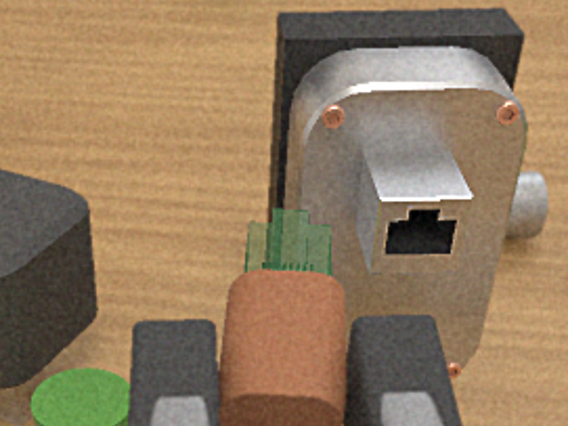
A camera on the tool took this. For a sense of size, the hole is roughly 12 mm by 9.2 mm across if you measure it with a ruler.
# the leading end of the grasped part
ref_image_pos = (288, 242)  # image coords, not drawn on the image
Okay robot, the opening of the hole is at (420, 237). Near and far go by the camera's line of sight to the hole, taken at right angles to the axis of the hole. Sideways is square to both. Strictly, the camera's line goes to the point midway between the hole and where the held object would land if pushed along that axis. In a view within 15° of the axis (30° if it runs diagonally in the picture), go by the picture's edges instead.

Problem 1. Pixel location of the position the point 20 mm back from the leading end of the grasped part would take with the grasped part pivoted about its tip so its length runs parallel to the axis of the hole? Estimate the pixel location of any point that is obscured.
(305, 323)
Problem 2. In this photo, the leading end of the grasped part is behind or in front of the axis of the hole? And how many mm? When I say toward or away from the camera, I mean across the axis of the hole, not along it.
in front, 25 mm
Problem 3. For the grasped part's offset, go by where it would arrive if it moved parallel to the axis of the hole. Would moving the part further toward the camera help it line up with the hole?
No
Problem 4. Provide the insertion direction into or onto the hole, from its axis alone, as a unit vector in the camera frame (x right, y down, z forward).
[-0.03, -0.66, 0.75]
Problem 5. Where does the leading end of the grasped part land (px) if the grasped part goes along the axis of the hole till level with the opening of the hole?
(271, 152)
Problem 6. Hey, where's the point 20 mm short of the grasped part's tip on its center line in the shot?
(284, 328)
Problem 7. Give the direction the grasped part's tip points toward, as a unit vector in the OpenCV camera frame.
[0.10, -0.69, 0.72]
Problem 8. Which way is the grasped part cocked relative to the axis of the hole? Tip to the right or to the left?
right
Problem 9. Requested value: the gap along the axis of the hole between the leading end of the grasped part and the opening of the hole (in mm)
28 mm
